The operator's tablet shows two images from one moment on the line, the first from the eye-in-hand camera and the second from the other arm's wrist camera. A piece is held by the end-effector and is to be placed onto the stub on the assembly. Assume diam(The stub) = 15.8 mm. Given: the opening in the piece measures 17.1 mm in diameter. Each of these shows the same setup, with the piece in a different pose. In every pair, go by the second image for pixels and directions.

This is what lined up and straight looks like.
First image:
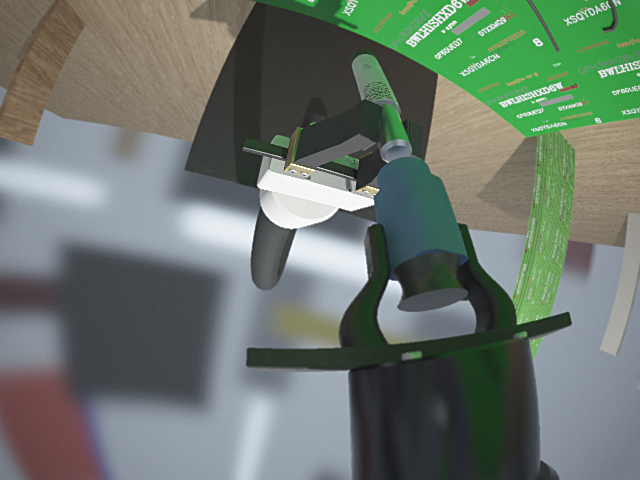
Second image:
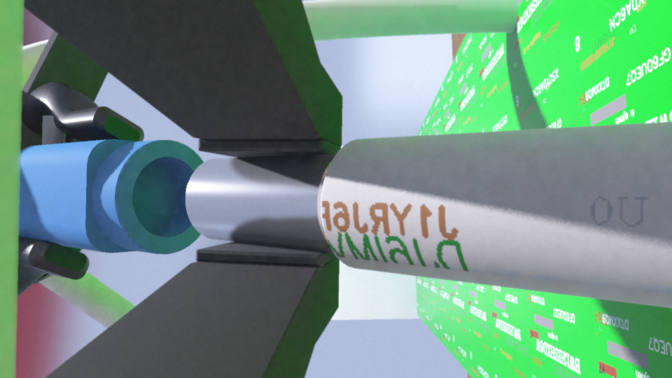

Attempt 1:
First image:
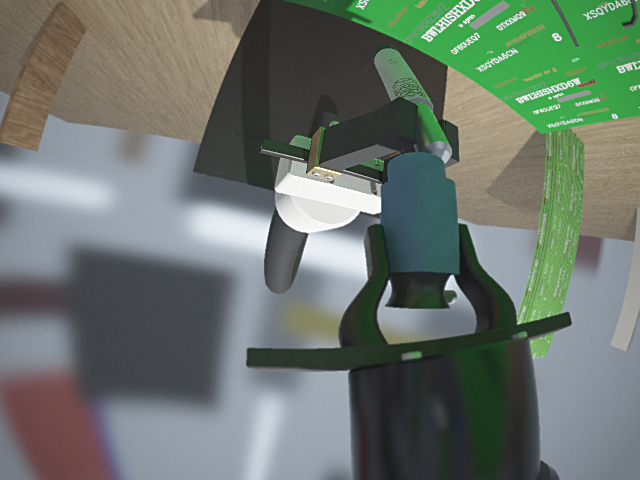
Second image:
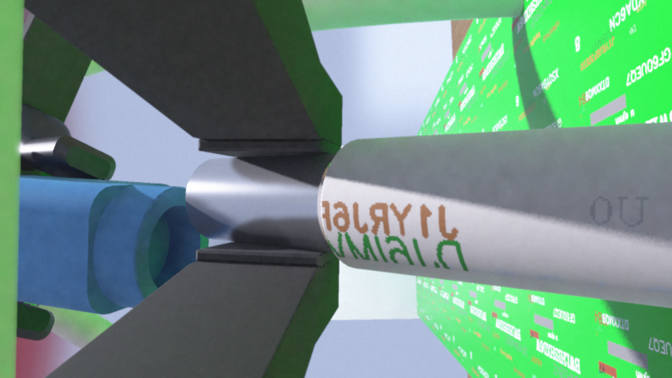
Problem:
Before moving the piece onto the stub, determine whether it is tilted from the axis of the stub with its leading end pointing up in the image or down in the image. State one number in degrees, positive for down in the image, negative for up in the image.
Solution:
0
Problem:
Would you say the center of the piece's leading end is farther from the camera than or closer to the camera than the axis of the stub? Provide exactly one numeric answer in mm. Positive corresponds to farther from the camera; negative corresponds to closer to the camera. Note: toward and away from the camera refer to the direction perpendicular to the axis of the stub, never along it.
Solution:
-3.7
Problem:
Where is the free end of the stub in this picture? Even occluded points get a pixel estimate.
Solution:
[212, 198]
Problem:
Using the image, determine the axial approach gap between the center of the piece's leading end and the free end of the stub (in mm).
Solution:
4.8 mm

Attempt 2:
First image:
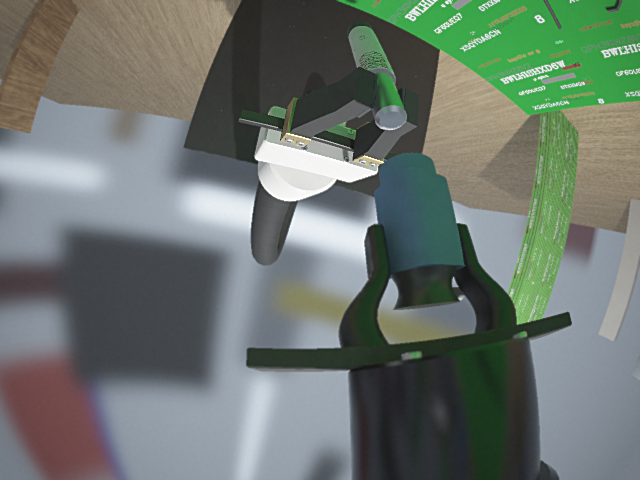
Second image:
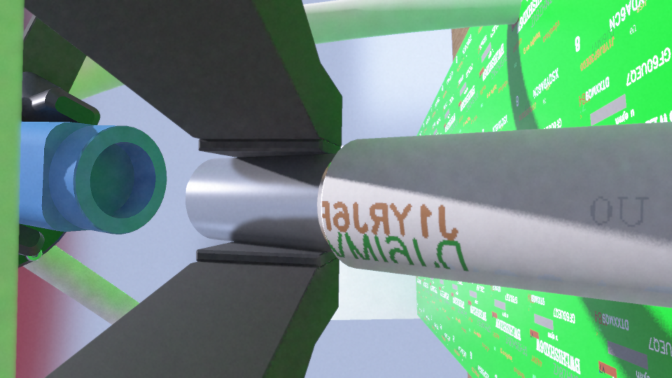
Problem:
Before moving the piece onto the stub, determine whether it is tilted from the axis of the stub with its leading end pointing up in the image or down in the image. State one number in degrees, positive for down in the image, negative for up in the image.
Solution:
3
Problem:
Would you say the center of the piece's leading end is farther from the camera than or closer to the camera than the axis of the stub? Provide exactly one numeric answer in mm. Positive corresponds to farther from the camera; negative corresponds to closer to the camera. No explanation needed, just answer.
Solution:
-2.6
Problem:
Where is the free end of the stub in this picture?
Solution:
[212, 198]
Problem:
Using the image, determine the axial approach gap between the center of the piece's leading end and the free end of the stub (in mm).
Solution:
27.1 mm

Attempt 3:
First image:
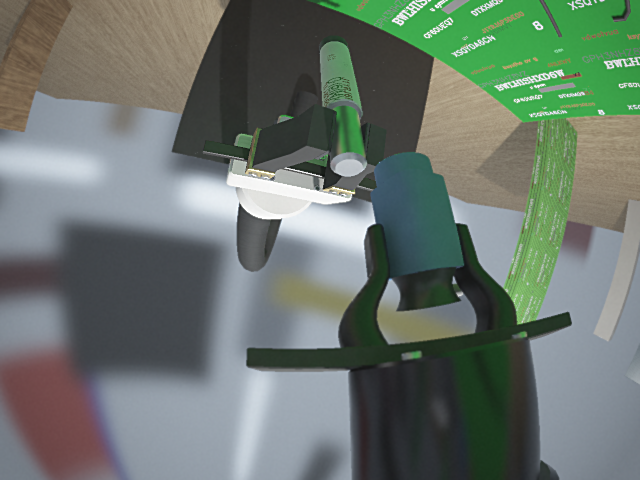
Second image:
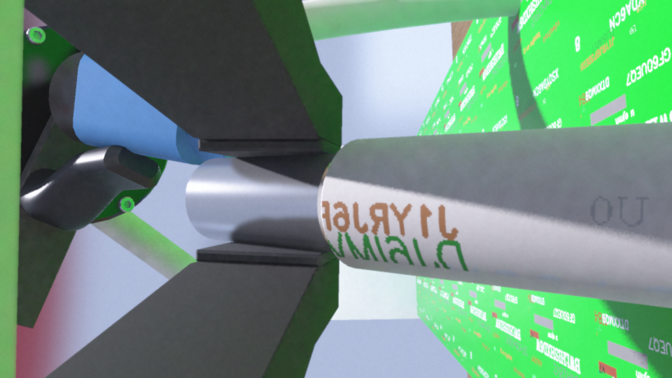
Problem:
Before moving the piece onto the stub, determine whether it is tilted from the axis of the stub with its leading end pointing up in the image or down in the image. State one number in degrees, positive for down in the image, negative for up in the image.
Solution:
9
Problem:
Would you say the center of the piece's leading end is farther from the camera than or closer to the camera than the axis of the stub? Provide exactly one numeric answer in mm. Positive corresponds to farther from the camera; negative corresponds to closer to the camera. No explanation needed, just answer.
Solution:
15.2
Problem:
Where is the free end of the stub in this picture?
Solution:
[212, 198]
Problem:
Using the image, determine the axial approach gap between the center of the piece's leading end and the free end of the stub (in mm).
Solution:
3.0 mm
